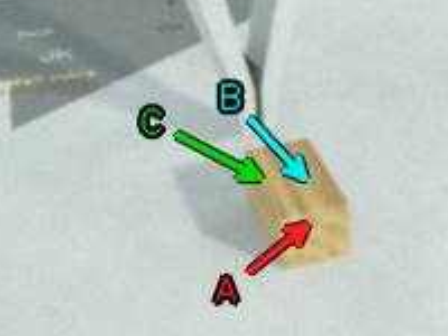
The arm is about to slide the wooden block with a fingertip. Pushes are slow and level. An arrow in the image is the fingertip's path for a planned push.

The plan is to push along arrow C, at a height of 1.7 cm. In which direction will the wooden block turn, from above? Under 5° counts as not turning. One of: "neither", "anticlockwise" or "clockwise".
neither
